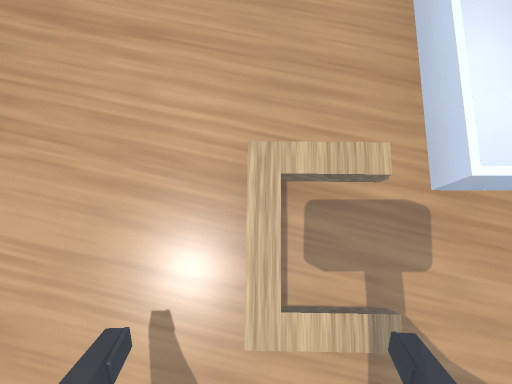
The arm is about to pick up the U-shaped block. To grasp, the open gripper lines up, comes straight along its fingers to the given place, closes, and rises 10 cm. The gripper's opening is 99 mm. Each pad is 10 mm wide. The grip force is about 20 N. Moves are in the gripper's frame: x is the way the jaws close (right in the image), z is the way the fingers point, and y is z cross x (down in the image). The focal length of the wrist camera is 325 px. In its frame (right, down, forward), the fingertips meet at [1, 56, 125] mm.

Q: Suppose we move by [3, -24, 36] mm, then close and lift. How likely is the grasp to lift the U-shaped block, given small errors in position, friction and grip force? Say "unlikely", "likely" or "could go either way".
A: likely

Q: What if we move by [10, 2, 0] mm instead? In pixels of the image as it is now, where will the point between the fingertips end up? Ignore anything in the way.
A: [285, 343]
